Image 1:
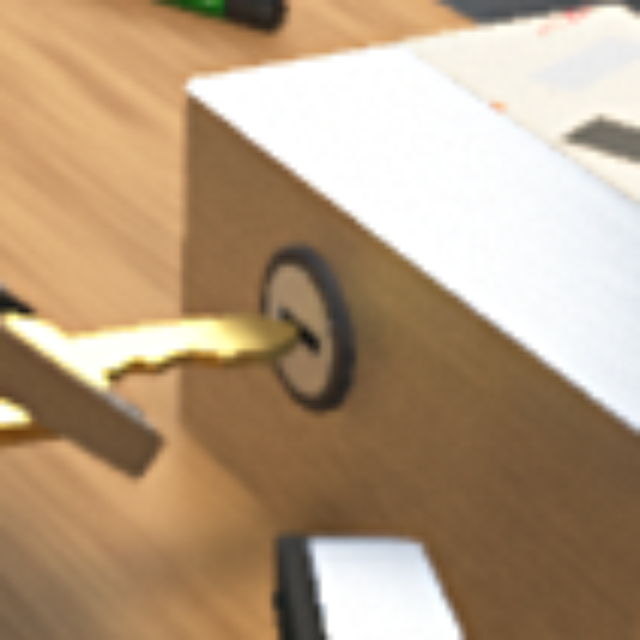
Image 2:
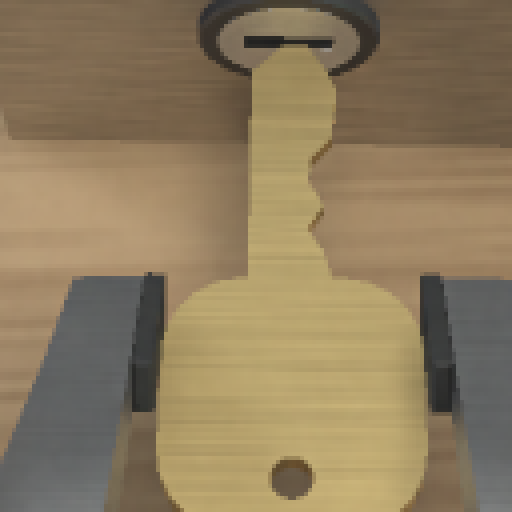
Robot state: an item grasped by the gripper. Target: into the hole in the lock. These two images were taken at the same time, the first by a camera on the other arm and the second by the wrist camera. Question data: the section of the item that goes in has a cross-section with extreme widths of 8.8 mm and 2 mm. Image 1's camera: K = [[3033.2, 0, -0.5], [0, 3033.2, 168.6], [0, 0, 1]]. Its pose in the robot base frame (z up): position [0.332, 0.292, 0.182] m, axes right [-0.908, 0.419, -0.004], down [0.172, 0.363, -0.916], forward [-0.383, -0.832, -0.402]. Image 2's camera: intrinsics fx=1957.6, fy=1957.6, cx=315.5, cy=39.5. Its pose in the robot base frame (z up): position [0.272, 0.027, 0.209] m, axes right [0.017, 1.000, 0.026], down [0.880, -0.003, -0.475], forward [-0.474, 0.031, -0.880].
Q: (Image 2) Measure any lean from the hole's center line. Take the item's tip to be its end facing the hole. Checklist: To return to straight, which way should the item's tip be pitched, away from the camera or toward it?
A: The tip should be pitched 3.4° toward the camera.
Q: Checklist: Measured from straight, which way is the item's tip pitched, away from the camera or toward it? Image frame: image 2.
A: The tip is pitched 3.4° away from the camera.
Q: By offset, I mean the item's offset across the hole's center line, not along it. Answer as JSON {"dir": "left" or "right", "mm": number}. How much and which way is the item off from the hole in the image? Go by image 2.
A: {"dir": "right", "mm": 1}
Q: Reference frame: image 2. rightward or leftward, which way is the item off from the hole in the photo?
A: rightward
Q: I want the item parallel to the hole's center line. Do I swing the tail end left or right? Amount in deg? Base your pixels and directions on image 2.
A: 0.2 degrees left
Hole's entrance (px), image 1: (299, 330)
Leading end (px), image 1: (293, 334)
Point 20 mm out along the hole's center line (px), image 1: (138, 363)
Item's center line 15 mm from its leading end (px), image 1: (173, 352)
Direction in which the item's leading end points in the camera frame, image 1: [0.91, -0.11, 0.39]
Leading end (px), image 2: (294, 51)
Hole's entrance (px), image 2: (288, 42)
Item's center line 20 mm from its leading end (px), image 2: (293, 224)
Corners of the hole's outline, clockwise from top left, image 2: (244, 35), (333, 37), (332, 48), (244, 47)
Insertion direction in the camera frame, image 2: [0.01, -0.88, 0.47]
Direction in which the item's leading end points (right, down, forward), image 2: [0.00, -0.85, 0.53]
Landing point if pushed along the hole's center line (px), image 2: (294, 42)
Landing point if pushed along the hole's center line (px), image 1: (301, 332)
